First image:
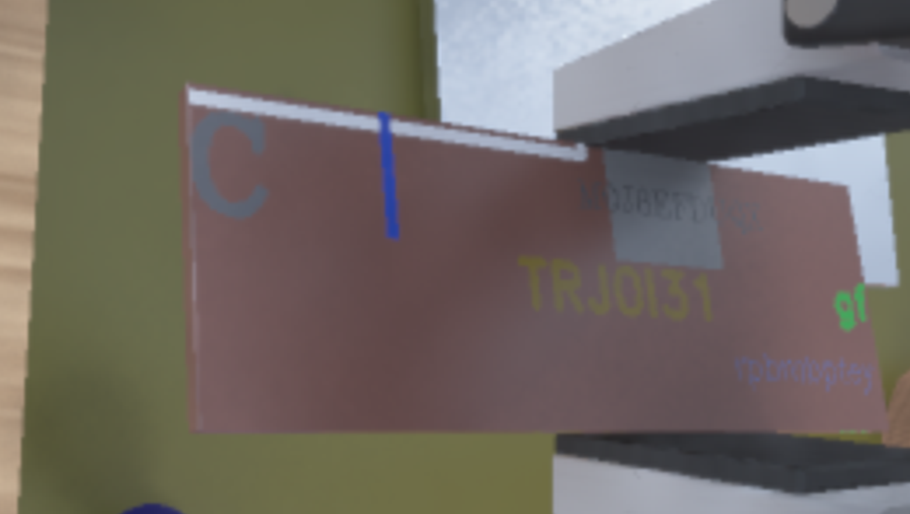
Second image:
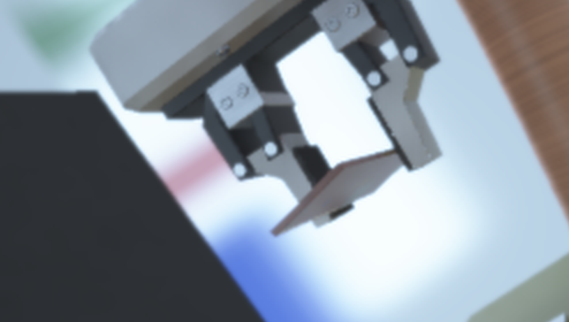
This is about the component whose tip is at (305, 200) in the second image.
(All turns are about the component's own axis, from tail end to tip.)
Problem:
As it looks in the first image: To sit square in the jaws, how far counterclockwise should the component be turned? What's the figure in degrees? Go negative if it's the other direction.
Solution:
-11
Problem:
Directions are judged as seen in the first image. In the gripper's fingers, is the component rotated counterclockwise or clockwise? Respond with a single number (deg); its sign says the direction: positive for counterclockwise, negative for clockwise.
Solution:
+11
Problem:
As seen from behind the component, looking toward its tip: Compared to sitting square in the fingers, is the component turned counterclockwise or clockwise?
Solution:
clockwise
